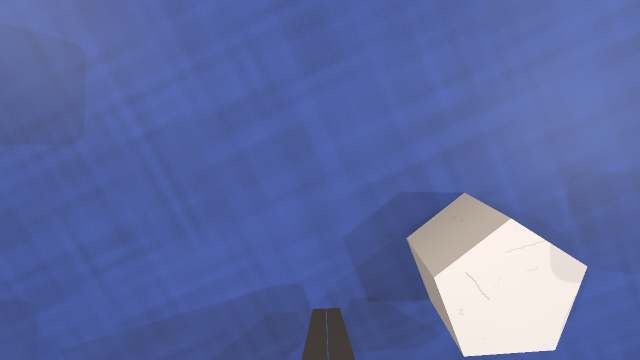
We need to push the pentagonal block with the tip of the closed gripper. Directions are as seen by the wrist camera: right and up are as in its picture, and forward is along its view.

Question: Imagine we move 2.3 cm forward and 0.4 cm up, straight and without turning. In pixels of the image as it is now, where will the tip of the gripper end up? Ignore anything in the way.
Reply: (325, 287)

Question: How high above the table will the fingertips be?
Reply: -1.2 cm

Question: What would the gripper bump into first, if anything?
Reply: The table
